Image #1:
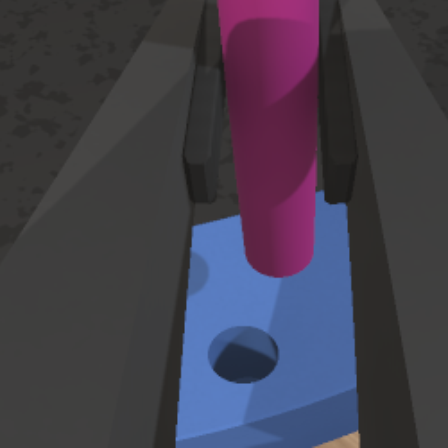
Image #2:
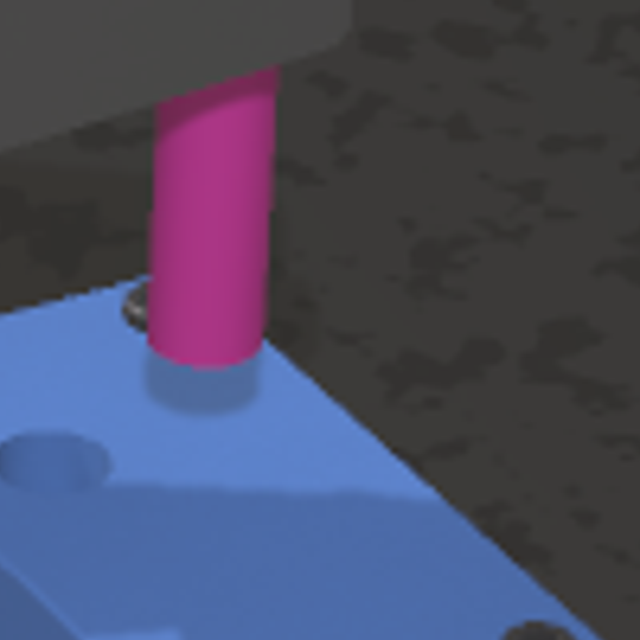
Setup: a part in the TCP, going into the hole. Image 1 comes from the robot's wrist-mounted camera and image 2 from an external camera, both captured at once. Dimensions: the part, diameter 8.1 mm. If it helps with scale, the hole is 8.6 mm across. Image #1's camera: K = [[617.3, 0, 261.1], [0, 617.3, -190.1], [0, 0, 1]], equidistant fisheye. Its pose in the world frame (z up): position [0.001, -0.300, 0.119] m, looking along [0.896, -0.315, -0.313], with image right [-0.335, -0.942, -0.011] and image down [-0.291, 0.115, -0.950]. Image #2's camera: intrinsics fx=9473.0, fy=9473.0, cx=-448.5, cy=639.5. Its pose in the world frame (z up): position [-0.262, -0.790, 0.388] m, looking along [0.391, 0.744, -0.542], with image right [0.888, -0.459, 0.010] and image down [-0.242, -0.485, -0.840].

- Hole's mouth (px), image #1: [243, 354]
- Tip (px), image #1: [279, 249]
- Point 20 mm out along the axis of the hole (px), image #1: [236, 287]
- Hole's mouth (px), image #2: [51, 462]
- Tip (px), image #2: [204, 338]
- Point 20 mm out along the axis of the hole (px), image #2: [62, 215]
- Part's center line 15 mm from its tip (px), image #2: [214, 146]
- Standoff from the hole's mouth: 12 mm
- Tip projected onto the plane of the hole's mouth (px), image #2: [196, 487]
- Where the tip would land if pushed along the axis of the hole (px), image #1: [278, 292]
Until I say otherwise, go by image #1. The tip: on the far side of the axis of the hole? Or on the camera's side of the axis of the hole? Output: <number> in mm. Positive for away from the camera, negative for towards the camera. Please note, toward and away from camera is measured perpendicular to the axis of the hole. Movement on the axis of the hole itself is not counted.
9
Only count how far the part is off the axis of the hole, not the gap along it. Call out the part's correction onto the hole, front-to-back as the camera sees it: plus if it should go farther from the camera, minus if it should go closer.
-9 mm
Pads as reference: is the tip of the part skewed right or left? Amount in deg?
Right, 1.7°
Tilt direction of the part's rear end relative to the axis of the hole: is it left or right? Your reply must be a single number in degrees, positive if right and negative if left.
-1.7
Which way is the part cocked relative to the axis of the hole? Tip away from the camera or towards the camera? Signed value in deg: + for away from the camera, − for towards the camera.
-0.2
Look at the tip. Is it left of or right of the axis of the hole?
Right
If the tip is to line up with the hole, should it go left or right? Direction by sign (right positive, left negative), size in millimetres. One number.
-5
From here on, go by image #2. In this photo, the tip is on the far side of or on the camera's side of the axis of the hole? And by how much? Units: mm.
Camera's side, 2 mm
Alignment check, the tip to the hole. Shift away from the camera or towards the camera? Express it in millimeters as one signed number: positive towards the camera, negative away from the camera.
-2
